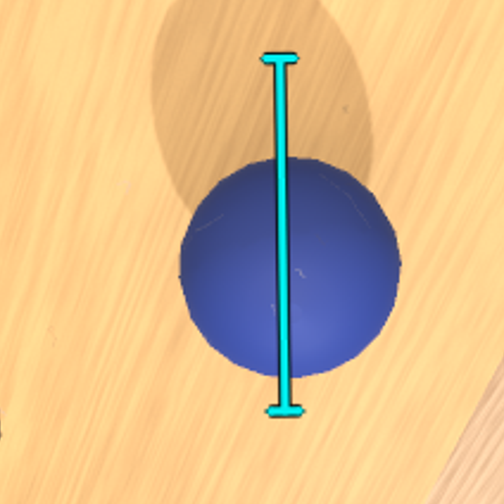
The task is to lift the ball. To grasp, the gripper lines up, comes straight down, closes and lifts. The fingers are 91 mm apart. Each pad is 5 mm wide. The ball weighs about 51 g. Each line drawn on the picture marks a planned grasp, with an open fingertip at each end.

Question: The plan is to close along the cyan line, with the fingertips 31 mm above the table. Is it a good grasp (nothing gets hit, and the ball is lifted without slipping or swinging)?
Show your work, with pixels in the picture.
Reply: Open fingertips: (279, 58) and (285, 411)
Way in: clear.
The fingers overlap it by 24 mm from their tips.
Width at the pads: 53 mm
Once gripped, the pads press on it about 10° from head-on.
Weight: about 51 g
Center of mass: (289, 268), 2 mm horizontally from the middle of where it's gripped
The pads can hold that.
Answer: Yes.
